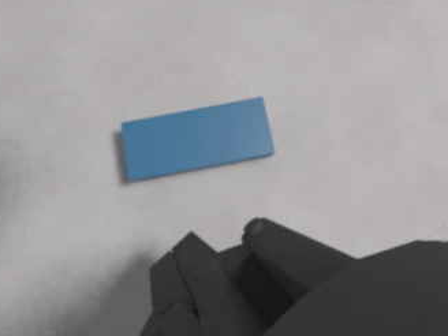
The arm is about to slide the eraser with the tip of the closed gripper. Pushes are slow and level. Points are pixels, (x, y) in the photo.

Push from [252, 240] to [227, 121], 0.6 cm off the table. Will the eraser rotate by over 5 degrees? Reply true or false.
true
